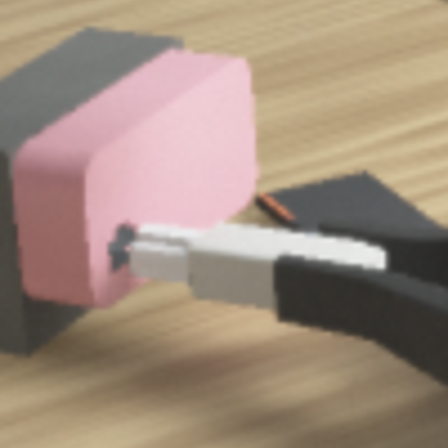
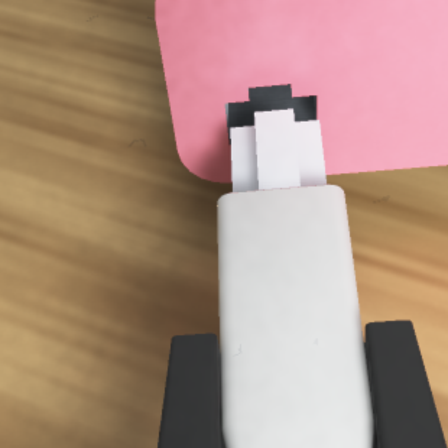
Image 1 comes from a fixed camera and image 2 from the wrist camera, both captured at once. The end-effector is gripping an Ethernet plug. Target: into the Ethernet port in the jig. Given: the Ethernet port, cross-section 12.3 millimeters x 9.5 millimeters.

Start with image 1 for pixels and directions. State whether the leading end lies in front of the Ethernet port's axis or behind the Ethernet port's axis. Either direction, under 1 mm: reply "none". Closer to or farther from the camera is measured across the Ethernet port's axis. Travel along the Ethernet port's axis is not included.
none

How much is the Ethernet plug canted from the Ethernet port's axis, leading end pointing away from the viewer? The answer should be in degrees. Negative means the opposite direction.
0
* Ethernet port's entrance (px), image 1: [123, 249]
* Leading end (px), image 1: [142, 250]
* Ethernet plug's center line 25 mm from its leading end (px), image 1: [246, 266]
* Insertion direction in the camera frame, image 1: [-0.88, -0.15, 0.44]
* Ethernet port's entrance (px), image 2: [272, 120]
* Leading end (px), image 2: [275, 142]
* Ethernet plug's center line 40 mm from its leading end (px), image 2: [294, 386]
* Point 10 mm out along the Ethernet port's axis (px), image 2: [275, 171]
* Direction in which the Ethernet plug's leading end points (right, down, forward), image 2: [0.00, -0.79, 0.61]
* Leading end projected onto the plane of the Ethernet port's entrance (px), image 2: [274, 119]
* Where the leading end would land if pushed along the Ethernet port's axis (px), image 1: [124, 248]
